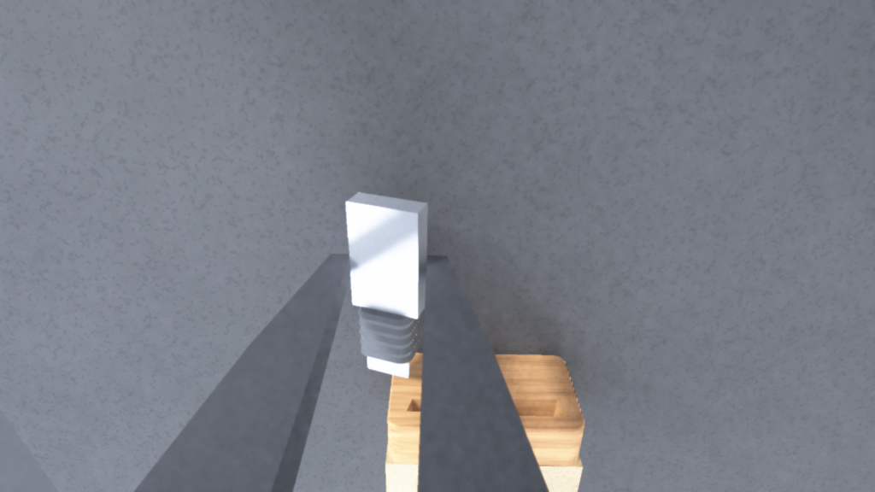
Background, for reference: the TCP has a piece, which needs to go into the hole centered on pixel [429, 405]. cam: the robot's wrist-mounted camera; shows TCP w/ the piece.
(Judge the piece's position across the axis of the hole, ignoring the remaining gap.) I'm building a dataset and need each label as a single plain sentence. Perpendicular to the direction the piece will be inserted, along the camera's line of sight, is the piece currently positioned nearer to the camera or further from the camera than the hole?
It is positioned further from the camera.
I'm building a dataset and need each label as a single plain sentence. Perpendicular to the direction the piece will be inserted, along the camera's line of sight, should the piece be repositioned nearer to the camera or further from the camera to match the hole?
It should be repositioned nearer to the camera.
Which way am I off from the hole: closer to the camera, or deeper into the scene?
Deeper into the scene.
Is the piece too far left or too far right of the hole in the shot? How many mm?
Left, 15.5 mm
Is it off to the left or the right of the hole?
left
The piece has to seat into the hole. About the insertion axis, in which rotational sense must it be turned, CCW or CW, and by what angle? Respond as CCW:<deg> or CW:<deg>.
CCW:19
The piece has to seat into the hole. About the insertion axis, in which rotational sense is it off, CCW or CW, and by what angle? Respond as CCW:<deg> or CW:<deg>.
CW:19
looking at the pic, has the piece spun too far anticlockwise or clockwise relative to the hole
clockwise
